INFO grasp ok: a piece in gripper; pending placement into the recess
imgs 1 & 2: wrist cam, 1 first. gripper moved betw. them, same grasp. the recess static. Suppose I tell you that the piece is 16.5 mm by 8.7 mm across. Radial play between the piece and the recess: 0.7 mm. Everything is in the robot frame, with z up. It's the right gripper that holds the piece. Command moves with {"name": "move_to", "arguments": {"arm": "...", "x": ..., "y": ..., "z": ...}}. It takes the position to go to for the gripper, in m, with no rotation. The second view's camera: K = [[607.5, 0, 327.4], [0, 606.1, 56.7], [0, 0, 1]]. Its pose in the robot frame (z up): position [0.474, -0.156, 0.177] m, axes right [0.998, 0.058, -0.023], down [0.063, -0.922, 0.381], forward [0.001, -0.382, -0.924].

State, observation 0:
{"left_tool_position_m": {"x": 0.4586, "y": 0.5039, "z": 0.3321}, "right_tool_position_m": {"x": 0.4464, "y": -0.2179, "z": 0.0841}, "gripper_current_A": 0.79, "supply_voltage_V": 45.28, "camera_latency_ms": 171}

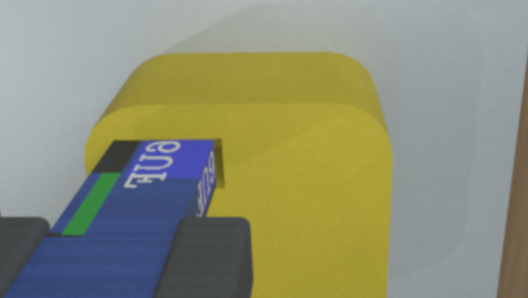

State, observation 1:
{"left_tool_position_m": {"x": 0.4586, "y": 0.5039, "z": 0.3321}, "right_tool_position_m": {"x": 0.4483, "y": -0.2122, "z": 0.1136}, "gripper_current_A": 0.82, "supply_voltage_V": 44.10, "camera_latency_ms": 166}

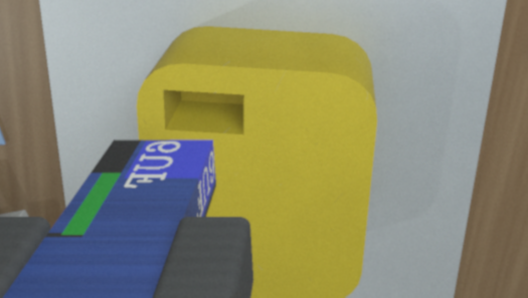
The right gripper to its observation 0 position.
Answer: {"name": "move_to", "arguments": {"arm": "right", "x": 0.4464, "y": -0.2179, "z": 0.0841}}
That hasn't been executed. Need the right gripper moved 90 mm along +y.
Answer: {"name": "move_to", "arguments": {"arm": "right", "x": 0.4483, "y": -0.1222, "z": 0.1136}}
